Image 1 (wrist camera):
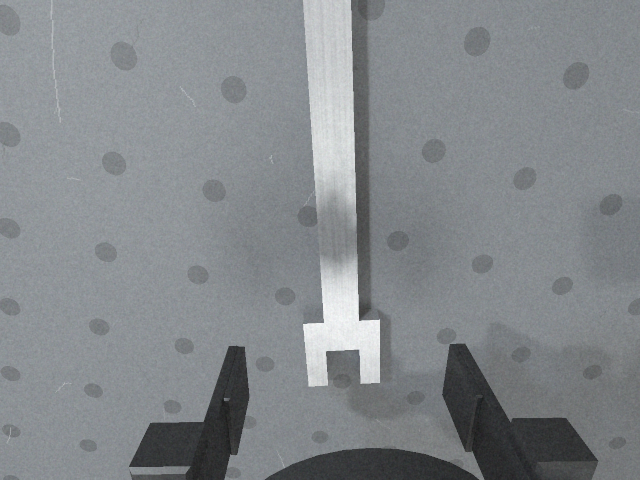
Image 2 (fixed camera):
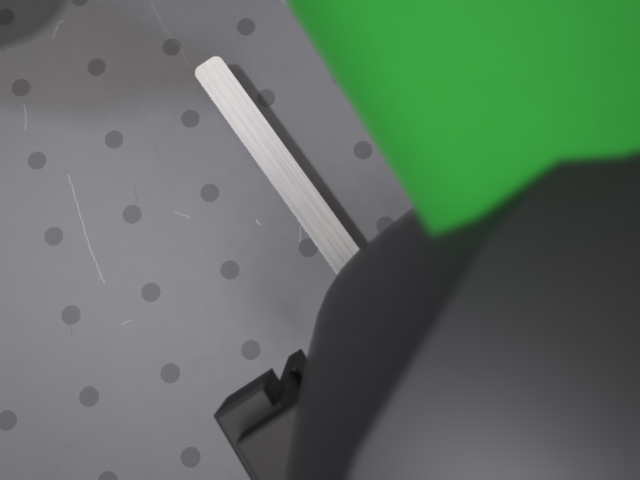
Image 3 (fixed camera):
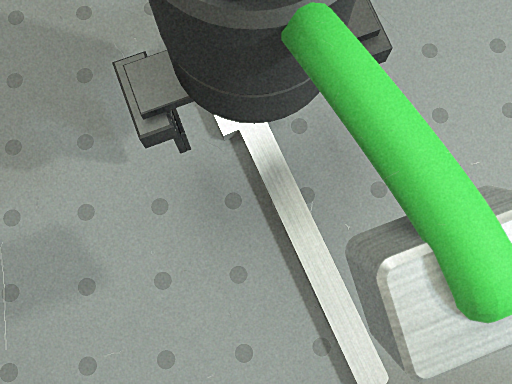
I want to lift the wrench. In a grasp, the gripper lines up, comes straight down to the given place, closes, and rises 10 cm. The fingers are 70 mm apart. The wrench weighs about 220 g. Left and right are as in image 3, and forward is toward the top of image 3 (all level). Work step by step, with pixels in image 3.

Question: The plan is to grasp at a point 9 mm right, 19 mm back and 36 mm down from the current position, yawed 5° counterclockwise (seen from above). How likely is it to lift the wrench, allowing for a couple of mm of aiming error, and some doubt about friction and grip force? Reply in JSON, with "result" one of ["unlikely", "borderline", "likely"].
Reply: Open fingertips: [210, 189] and [328, 134]
Their height above the table: 5 mm
Way in: clear.
The fingers overlap it by 4 mm from their tips.
Width at the pads: 15 mm
Once gripped, the pads press on it head-on.
Weight: about 220 g
Center of mass: [289, 205], 26 mm horizontally from the middle of where it's gripped
The pads can hold that.
Answer: {"result": "likely"}
